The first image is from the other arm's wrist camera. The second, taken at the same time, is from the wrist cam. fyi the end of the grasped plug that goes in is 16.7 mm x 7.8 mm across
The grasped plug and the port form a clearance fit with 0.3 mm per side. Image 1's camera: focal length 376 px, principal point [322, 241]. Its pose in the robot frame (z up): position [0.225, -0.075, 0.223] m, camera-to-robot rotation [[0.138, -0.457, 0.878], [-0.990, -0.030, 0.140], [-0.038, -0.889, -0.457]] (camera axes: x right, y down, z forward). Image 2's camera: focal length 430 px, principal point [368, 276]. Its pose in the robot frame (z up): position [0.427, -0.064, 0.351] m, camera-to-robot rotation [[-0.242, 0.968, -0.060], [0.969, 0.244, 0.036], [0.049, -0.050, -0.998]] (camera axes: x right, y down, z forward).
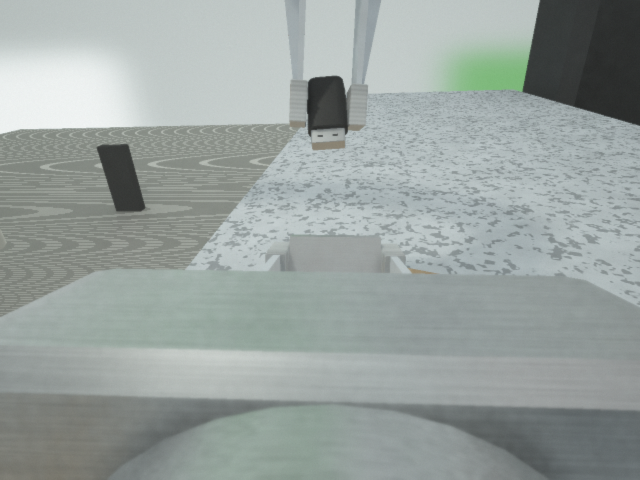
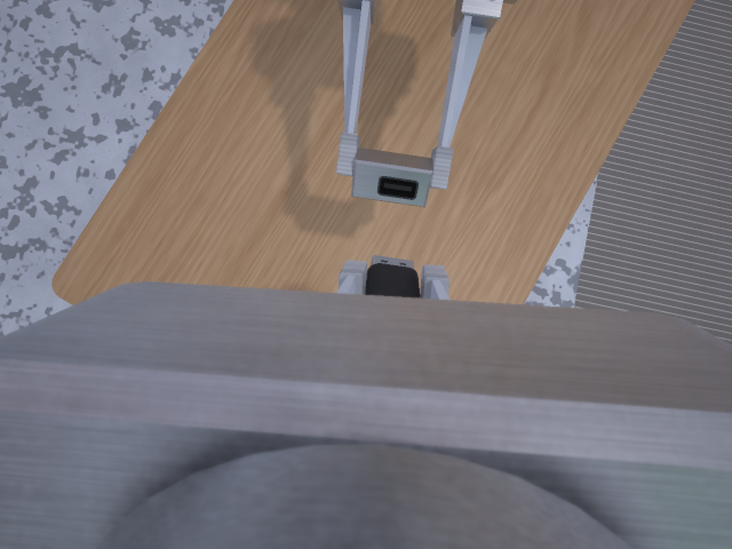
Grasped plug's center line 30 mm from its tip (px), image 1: [326, 93]
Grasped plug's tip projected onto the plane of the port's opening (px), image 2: [395, 203]
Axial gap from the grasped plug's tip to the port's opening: 51 mm
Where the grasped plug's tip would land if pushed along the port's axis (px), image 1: [326, 245]

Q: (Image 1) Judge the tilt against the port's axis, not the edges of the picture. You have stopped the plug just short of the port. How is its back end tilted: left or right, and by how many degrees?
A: Left, 4°

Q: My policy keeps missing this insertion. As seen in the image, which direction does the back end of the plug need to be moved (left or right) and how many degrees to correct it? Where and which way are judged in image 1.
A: Right, 4 degrees
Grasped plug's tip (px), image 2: [391, 265]
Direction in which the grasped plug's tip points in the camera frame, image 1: [0.04, 0.97, -0.26]

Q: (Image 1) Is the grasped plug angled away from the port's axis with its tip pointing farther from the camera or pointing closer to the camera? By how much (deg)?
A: 0°
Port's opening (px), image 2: [397, 188]
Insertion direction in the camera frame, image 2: [0.08, -0.62, 0.78]
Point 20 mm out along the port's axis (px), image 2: [396, 208]
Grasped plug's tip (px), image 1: [328, 145]
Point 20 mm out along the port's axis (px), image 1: [328, 197]

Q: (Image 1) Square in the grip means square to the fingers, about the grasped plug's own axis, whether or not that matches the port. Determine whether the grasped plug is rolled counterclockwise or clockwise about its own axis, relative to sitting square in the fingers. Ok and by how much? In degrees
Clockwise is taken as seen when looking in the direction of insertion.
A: Clockwise, 9°
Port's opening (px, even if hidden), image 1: [327, 240]

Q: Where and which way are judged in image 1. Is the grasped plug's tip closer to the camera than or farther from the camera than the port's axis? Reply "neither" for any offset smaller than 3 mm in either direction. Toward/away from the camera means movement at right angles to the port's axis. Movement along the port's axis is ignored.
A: Farther

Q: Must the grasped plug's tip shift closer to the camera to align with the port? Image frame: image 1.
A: Yes
